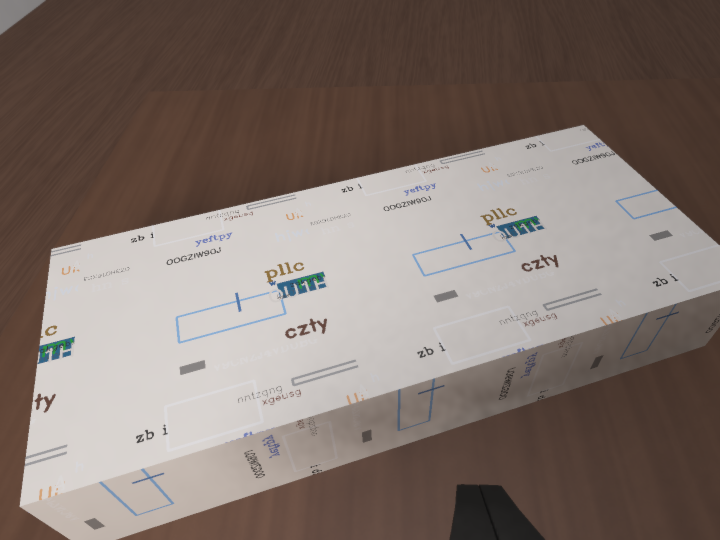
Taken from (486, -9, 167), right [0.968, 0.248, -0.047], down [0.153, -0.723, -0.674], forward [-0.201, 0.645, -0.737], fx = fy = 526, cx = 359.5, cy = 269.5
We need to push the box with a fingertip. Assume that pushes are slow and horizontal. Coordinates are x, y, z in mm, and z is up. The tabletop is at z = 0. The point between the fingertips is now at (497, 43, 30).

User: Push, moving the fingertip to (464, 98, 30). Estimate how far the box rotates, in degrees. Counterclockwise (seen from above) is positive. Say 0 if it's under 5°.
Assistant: 0

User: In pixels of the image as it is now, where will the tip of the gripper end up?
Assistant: (392, 302)

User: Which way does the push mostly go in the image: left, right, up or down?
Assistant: up

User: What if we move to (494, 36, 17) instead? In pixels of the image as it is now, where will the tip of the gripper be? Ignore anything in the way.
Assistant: (457, 534)

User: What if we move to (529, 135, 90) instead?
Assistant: (660, 98)

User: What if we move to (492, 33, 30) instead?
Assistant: (452, 527)

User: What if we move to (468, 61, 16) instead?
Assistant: (383, 427)

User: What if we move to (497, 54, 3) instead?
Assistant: (470, 490)
